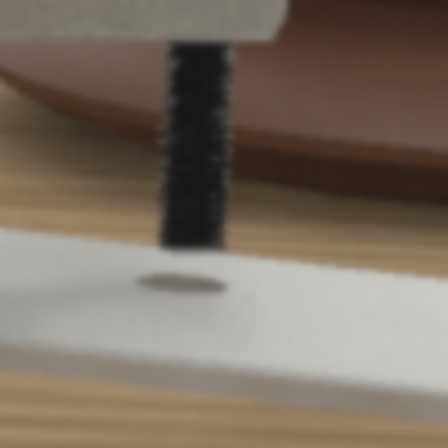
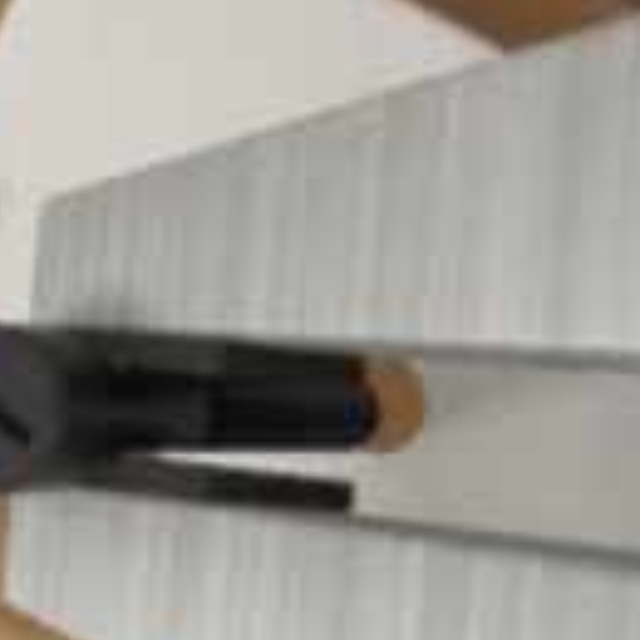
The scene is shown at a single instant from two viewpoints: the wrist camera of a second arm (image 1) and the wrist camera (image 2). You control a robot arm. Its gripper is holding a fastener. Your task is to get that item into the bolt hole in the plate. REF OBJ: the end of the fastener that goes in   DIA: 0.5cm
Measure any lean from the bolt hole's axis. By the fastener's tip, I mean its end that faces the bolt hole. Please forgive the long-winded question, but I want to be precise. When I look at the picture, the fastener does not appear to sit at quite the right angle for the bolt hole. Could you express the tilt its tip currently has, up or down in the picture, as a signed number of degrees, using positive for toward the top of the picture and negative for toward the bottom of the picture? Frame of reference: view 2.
+2°
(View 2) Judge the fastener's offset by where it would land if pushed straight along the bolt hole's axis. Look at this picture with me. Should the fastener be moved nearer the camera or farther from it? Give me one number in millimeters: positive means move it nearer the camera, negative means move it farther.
+0.7 mm
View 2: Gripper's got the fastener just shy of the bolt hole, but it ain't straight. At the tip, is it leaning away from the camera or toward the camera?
Away
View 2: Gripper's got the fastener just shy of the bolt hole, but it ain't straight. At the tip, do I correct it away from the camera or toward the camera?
Toward
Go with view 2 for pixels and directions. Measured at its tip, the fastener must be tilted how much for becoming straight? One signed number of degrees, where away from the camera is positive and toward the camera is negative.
-2°
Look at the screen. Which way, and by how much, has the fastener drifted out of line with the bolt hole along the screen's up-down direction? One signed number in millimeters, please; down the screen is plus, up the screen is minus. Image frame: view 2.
+0.7 mm
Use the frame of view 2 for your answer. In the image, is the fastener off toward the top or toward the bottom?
Bottom
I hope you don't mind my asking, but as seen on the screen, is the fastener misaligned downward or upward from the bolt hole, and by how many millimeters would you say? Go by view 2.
Downward, 0.7 mm
